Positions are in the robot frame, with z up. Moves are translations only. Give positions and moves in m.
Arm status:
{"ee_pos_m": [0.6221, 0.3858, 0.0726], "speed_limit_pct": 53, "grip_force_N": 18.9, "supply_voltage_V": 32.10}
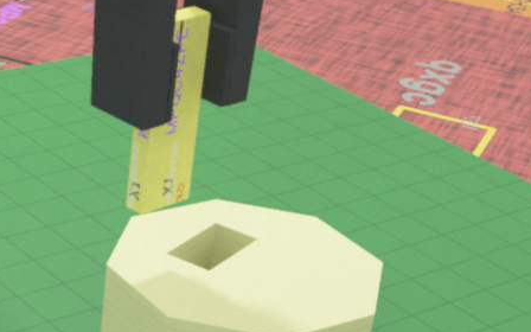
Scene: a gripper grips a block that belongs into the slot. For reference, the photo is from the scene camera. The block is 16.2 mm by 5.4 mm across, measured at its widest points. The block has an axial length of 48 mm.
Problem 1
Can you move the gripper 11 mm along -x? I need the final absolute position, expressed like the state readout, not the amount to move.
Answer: [0.6111, 0.3858, 0.0726]
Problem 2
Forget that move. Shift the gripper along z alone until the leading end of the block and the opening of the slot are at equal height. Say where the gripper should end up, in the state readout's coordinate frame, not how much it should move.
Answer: [0.6221, 0.3858, 0.0550]
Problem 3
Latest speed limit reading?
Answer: 53%
